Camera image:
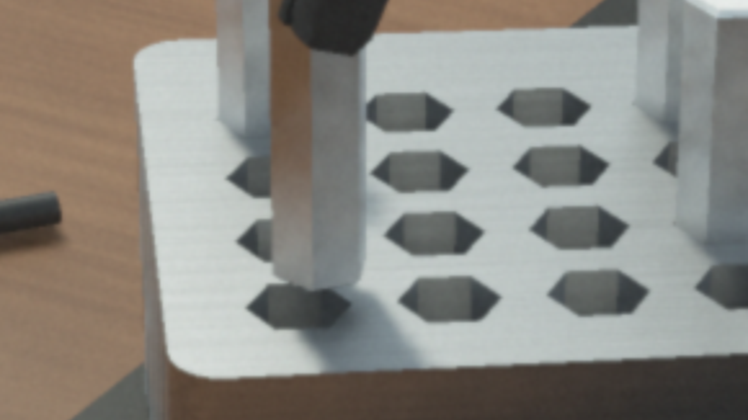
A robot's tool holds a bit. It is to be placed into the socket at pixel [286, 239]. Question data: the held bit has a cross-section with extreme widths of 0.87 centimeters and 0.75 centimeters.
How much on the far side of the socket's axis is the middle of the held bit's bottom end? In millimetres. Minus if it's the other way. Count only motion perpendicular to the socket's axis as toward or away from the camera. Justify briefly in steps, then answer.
Tip at (319, 270), socket at (286, 239)
Gap along the axis ≈ 2.1 mm
Pushed straight in, it lands at (320, 291)
Its miss has a component of 52.1 px closer to the camera
Scale that way ≈ 5.62 px/mm
Offset = 52.1 / 5.62 = 9.3 mm
Answer: -9.3

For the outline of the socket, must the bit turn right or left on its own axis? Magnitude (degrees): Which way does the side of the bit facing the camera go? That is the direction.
17° left

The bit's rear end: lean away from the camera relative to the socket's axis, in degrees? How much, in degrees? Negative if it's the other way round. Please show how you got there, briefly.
Tip at (319, 270)
20 mm back along its center line: (318, 62)
If it were straight, that would be at (317, 61)
The difference has a component of 1.2 px closer to the camera
At about 5.38 px/mm, that's 1.2 / 5.38 = 0.2 mm
Its rear end leans asin(0.2 / 20) = 1° that way, so its tip points farther from the camera
Answer: -1
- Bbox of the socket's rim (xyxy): [236, 217, 336, 262]
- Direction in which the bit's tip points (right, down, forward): [-0.06, 0.83, 0.55]
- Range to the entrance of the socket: 36.4 cm
